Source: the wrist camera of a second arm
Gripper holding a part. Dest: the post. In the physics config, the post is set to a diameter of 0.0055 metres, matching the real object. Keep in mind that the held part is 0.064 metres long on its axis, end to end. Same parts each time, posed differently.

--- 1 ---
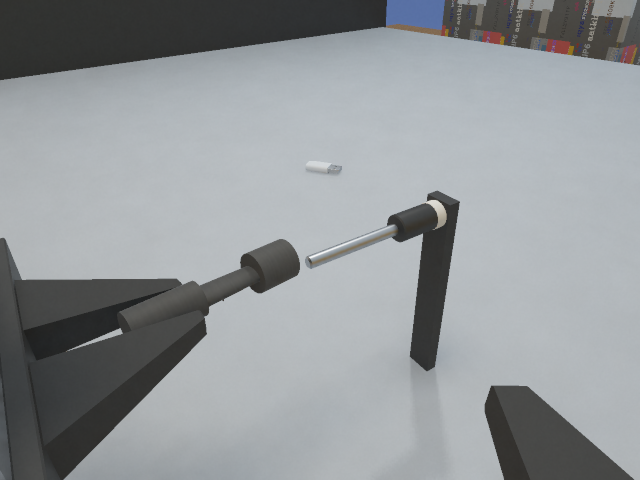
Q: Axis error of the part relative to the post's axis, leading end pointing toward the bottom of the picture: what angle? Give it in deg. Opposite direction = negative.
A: -4
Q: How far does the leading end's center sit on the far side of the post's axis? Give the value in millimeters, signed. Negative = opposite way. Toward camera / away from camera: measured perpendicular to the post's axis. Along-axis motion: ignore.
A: -2.5
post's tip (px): (307, 263)
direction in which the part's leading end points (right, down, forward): [0.74, -0.33, 0.59]

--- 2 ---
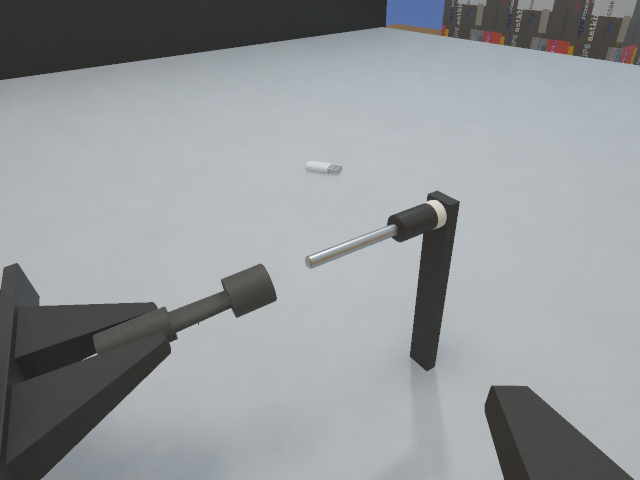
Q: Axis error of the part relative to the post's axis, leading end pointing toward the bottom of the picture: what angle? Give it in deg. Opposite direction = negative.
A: -1
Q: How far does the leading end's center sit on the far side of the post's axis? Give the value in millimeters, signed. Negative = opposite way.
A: 2.6
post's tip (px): (307, 263)
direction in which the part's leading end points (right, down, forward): [0.89, -0.36, 0.29]

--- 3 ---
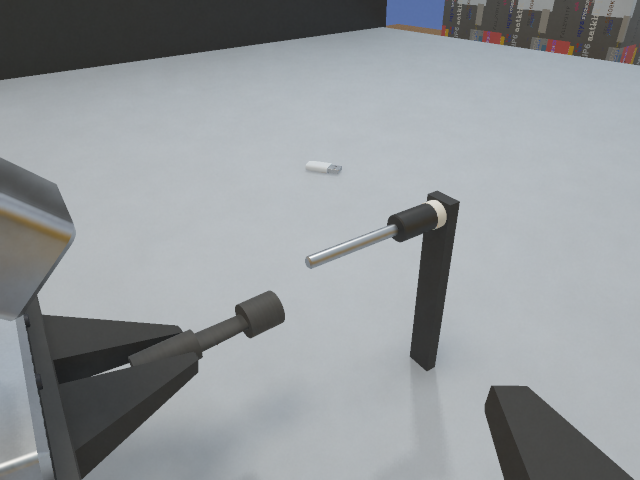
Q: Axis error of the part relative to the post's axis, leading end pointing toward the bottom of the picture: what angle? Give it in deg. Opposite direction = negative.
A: -2
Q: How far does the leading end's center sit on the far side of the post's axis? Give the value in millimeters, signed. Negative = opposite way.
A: 32.0
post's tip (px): (307, 263)
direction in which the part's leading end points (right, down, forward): [0.81, -0.33, 0.49]

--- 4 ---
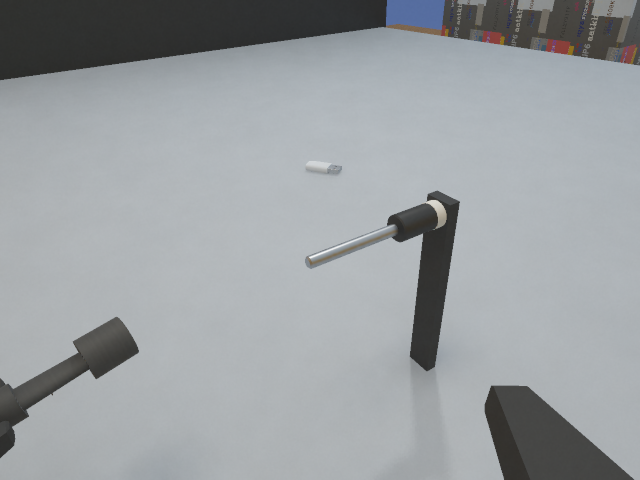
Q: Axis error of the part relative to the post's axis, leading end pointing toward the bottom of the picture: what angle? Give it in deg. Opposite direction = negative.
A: -11
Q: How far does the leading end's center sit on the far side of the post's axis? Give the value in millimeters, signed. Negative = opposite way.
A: 21.1
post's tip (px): (307, 263)
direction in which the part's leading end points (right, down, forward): [0.72, -0.46, 0.52]

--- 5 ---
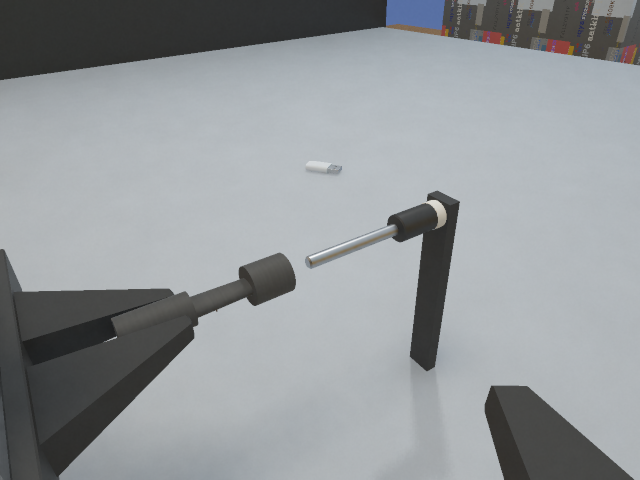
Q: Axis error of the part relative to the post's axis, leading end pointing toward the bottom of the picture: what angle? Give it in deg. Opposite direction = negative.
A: 0
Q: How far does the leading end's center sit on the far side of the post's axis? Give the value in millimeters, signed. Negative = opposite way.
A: 0.0
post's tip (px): (307, 263)
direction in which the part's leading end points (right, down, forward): [0.83, -0.31, 0.46]

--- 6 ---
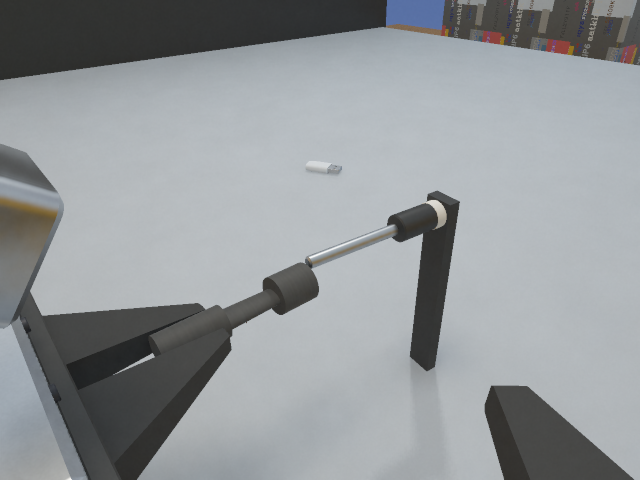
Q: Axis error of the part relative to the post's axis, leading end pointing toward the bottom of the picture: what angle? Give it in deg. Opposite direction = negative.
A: -3
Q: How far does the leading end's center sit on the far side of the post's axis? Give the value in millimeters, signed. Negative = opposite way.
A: 4.2
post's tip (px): (307, 263)
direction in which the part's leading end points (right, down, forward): [0.77, -0.34, 0.54]
